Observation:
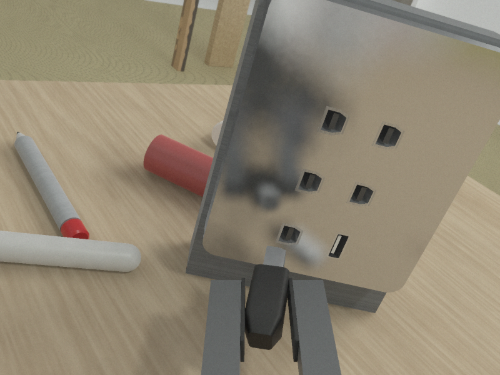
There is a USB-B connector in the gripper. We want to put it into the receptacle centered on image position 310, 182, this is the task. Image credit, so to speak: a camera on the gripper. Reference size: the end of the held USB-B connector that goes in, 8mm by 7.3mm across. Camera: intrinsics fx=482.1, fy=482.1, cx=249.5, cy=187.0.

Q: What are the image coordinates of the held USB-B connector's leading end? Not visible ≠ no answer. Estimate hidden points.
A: [276, 253]

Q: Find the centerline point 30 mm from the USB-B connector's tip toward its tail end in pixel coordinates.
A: [264, 319]

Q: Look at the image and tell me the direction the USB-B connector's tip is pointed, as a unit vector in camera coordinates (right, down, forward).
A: [0.18, -0.64, 0.74]

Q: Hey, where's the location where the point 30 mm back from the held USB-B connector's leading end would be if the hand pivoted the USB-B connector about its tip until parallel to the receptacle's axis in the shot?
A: [280, 309]

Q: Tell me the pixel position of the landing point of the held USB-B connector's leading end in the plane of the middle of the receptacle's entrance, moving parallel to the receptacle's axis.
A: [274, 226]

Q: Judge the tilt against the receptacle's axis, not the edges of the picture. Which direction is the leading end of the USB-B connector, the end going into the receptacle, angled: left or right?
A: right

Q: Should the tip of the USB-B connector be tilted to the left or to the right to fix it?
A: The tip should be tilted to the left.

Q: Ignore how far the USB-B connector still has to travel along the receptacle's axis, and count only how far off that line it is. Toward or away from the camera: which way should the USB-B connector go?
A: Toward the camera

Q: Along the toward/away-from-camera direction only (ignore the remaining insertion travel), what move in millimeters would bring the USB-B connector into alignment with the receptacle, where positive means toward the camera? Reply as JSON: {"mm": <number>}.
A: {"mm": 18.6}

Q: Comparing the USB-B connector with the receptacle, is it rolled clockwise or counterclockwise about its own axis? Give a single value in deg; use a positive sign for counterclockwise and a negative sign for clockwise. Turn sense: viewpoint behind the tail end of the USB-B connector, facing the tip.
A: 16

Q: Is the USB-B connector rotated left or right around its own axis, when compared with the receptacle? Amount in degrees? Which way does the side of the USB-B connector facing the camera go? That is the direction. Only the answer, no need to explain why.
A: left, 16°

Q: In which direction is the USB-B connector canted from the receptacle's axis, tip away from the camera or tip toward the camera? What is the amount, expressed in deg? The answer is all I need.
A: toward, 9°

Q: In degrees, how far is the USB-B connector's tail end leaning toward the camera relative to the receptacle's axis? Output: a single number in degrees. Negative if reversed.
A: -9

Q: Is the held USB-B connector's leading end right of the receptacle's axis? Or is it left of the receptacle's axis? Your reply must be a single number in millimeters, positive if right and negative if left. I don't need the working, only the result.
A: -17.2

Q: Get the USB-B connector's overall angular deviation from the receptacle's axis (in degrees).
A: 15°
